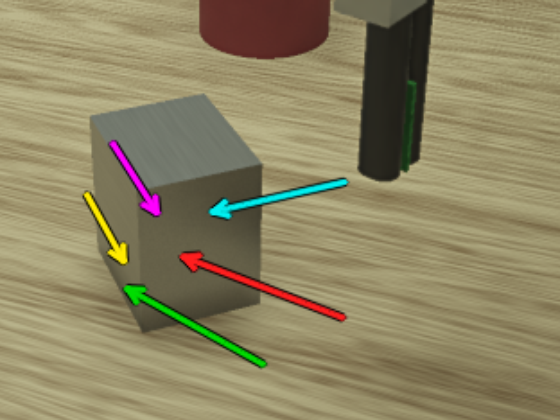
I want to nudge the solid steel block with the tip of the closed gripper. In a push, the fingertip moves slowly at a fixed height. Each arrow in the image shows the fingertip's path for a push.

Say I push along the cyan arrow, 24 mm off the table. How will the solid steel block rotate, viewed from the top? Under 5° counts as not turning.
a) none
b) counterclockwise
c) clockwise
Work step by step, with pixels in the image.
The push goes from [344, 182] to [212, 211].
In the image, it goes mostly left.
The center of mass is at [174, 209]. Projected to the push's height, it's at [174, 220].
The push's line passes through the center of mass.
Pushing left, through the center of mass, slides it with almost no turn.
Answer: a
